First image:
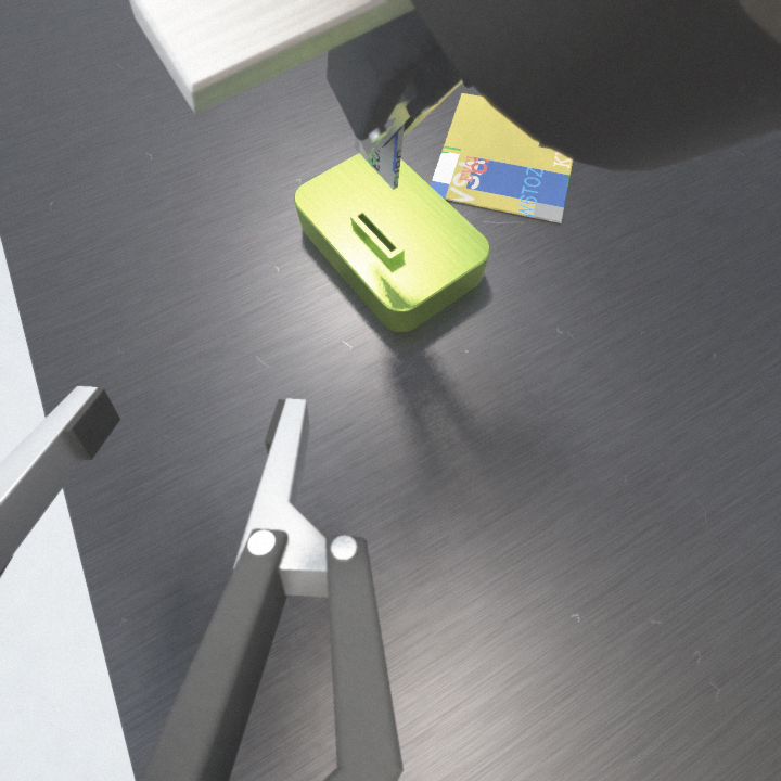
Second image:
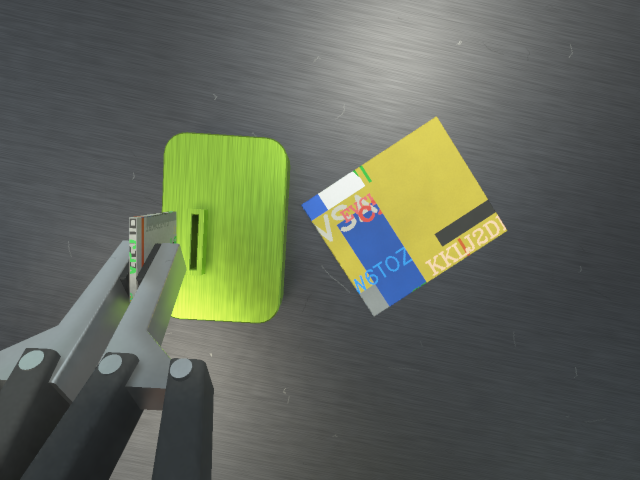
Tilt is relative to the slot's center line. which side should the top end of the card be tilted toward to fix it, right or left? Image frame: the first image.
left
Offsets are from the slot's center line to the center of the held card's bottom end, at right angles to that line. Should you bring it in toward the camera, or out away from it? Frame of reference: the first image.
In toward the camera
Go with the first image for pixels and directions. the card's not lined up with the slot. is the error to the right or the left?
to the right
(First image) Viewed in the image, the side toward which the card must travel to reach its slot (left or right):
Left
